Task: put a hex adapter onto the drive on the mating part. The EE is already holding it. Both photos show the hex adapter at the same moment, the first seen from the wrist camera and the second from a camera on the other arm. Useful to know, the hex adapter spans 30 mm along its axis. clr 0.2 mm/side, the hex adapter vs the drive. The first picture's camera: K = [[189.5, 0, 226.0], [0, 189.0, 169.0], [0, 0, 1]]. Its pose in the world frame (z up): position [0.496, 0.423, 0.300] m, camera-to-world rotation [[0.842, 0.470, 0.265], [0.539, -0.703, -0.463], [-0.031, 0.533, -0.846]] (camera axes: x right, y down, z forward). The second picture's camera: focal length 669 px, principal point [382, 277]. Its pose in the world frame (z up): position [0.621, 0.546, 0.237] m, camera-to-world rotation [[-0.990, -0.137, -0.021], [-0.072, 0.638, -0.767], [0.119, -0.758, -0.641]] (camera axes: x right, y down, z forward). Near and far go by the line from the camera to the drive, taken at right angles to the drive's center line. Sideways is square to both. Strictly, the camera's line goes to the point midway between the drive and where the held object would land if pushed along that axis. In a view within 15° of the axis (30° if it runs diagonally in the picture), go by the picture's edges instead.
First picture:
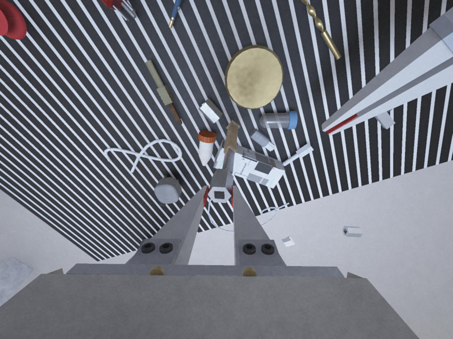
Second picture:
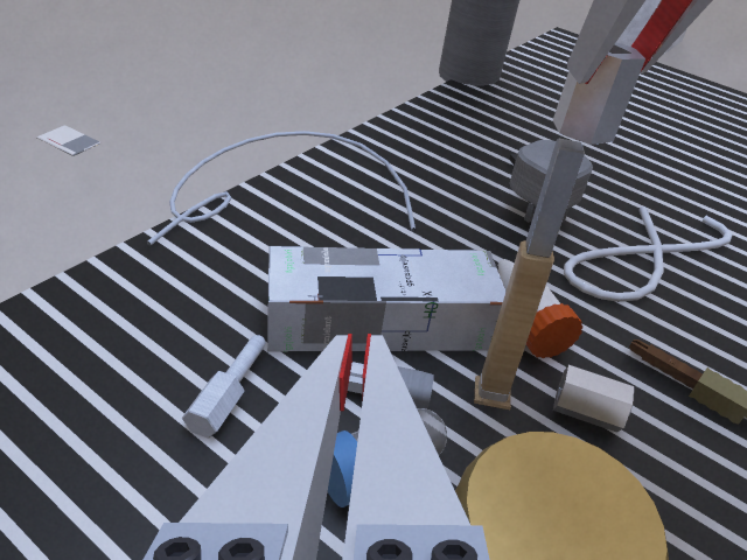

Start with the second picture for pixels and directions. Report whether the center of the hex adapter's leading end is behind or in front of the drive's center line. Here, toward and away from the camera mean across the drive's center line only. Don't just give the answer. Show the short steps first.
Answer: The second picture: leading end at [582, 131], drive at [571, 144]
The first picture: leading end at [223, 176], drive at [227, 173]
Let g be the gap along the axis, d the offset away from the second picture's camera, and s the offset to the right in the second picture
s ≈ 2.4 mm
In the second picture it looks 5.3 mm out along the axis: 0.93 g + 0.36 d = 5.3
In the first picture it looks -3.9 mm across the axis (right is positive): -0.68 d - 0.73 s = -3.9
Solving: g = 4.5 mm, d = 3.2 mm
Answer: behind
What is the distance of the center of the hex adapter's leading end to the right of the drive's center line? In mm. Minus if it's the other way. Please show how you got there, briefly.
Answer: Leading end at [582, 131], drive at [571, 144]
Gap along the axis ≈ 4.5 mm
Pushed straight on, it lands at [578, 143]
Its miss has a component of 6.7 px to the right
Scale that way ≈ 2.81 px/mm
Offset = 6.7 / 2.81 = 2.4 mm
Answer: +2.4
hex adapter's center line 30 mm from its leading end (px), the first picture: [219, 195]
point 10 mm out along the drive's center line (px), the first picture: [226, 179]
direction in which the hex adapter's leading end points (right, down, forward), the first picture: [0.10, -0.57, 0.82]
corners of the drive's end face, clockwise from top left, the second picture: [559, 138], [581, 142], [583, 151], [560, 147]
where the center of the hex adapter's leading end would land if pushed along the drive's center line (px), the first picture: [223, 173]
